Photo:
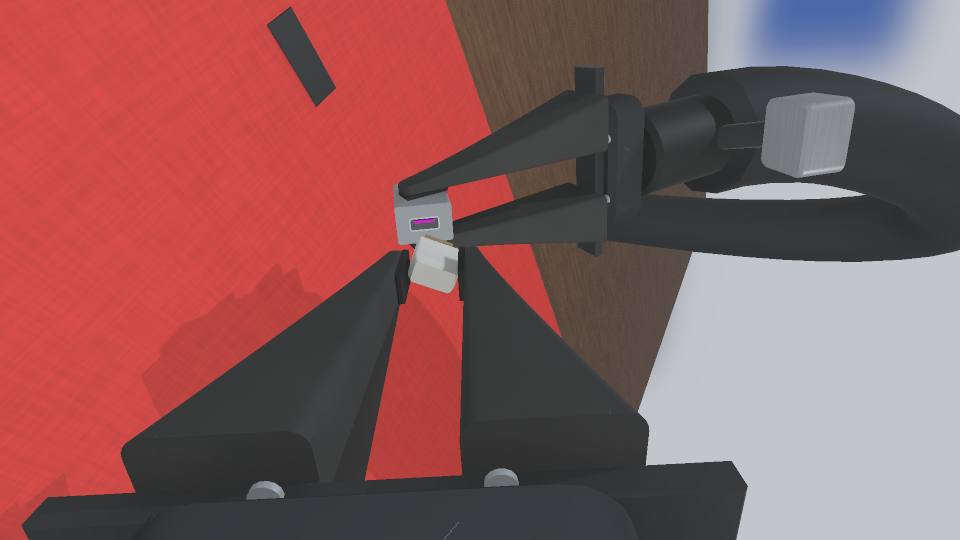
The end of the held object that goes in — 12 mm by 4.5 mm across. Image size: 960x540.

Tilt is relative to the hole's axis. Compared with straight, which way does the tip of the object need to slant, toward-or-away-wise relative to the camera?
Toward the camera
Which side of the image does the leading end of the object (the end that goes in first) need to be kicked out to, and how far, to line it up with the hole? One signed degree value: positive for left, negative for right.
6°
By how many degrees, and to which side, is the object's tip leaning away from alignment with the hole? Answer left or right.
6 degrees, right
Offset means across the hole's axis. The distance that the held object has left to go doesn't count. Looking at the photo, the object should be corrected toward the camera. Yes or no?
No
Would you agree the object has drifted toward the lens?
Yes
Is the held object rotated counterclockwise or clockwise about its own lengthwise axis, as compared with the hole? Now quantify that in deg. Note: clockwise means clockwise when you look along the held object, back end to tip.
23° clockwise
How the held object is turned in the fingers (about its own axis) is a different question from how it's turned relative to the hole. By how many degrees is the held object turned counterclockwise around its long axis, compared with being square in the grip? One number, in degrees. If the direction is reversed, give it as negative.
-23
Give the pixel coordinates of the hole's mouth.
(424, 223)
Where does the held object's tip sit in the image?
(437, 243)
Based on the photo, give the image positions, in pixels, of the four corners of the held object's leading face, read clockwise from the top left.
(425, 234), (453, 243), (449, 253), (422, 244)
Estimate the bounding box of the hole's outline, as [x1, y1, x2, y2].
[410, 217, 438, 230]
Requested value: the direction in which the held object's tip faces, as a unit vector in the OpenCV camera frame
[-0.04, -0.32, 0.95]
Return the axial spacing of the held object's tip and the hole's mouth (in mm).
29.9
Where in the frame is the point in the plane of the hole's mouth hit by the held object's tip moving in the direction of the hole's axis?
(431, 219)
